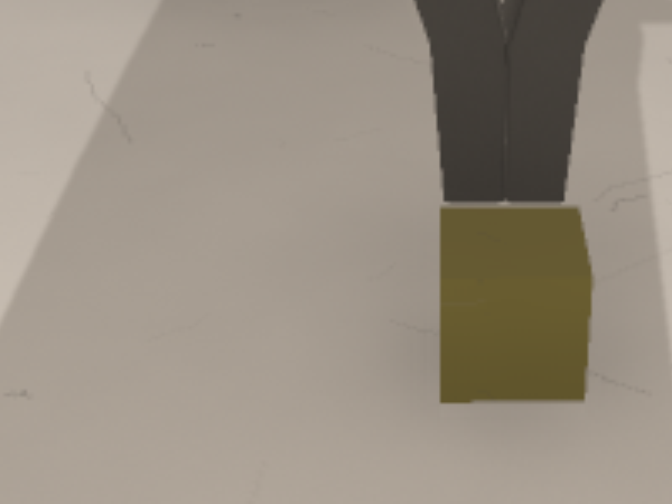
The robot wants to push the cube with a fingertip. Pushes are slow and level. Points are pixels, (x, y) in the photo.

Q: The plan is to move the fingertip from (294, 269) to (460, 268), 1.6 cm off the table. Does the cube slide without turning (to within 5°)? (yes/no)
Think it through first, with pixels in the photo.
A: In the photo, it goes mostly right.
The center of mass is at (511, 302). Projected to the push's height, it's at (512, 269).
The push's line passes through the center of mass.
Pushing right, through the center of mass, slides it with almost no turn.
Answer: yes
